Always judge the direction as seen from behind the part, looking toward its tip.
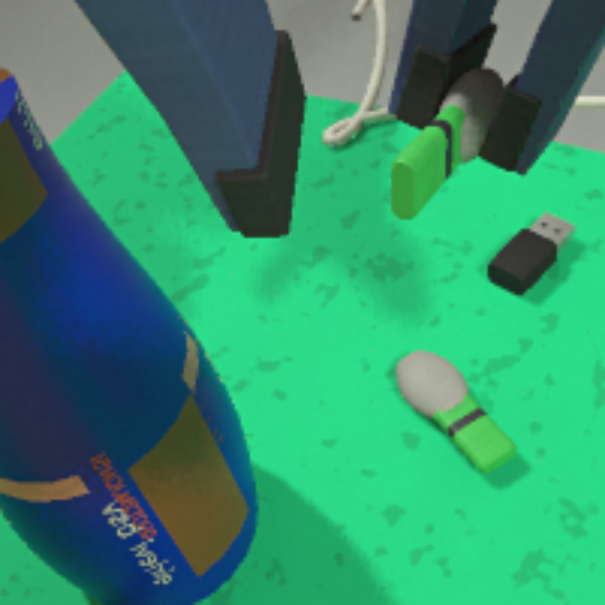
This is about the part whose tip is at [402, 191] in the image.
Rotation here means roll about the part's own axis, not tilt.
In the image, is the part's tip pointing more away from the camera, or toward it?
toward
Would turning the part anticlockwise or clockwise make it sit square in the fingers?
anticlockwise
